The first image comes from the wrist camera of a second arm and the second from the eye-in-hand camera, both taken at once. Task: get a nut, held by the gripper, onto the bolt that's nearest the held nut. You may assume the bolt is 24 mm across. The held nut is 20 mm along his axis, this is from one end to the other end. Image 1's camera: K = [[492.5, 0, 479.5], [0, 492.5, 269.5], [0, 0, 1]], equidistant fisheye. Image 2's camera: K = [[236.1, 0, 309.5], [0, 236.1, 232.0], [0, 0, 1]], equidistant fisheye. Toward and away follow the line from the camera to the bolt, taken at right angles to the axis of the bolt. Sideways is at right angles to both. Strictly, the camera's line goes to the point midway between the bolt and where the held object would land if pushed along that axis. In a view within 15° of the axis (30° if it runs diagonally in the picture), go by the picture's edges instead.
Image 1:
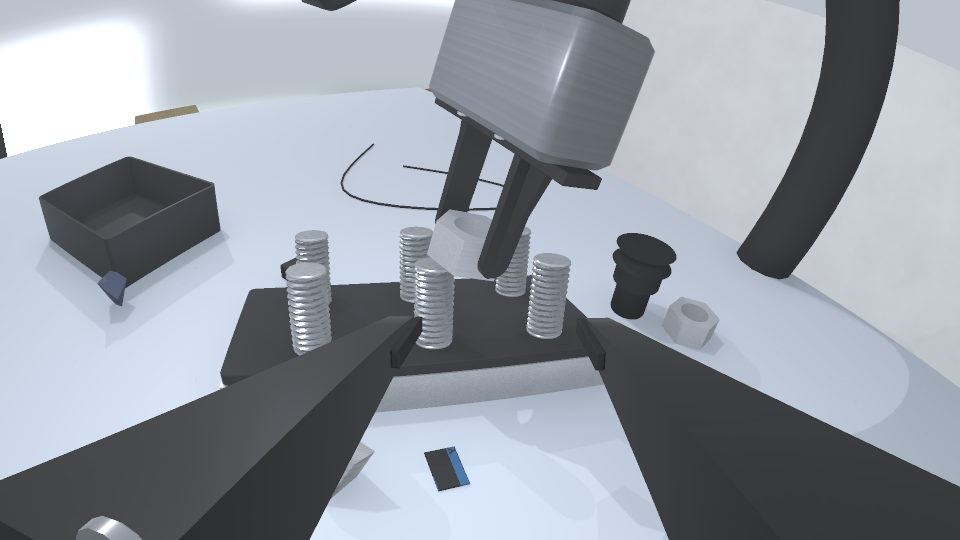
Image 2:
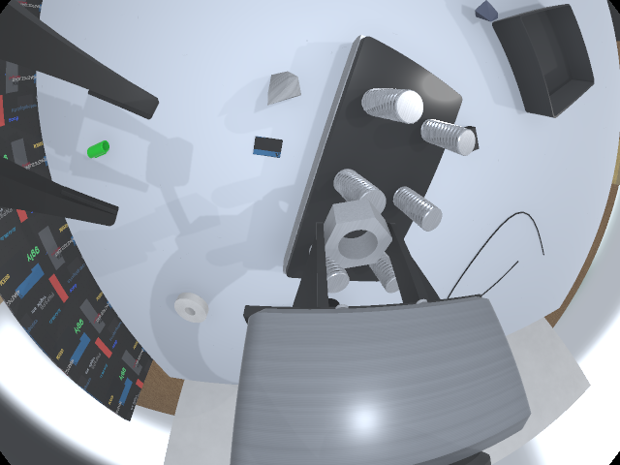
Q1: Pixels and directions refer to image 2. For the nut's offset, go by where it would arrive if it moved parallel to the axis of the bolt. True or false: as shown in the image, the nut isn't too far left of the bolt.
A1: False
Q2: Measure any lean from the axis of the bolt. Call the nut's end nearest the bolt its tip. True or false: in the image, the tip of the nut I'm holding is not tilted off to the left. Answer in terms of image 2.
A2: True
